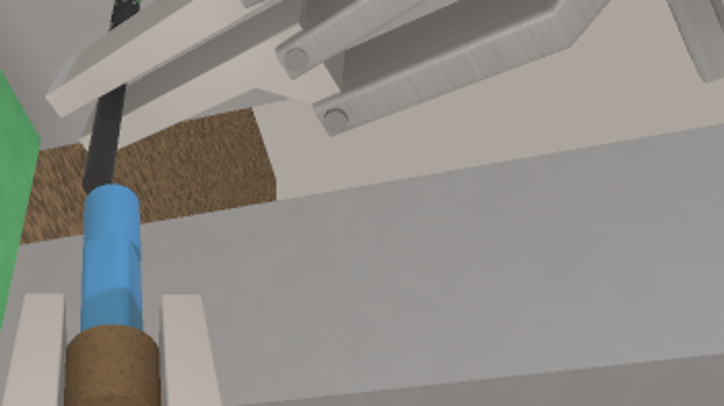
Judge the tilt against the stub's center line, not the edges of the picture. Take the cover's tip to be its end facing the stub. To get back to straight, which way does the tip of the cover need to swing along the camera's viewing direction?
Away from the camera
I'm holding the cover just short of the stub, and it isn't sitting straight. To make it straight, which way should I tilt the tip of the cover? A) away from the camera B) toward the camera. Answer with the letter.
A
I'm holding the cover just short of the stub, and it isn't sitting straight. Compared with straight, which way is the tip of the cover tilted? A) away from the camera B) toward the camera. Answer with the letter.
B
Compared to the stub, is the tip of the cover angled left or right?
Left.
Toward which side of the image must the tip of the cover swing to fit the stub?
Right
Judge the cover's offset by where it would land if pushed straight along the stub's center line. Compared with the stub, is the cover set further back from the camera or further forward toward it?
Further forward
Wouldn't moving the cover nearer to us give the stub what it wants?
No
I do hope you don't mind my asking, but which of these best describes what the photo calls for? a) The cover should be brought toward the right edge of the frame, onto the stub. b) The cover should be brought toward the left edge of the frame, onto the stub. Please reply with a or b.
b
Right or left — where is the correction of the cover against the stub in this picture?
Left
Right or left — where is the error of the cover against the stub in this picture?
Right
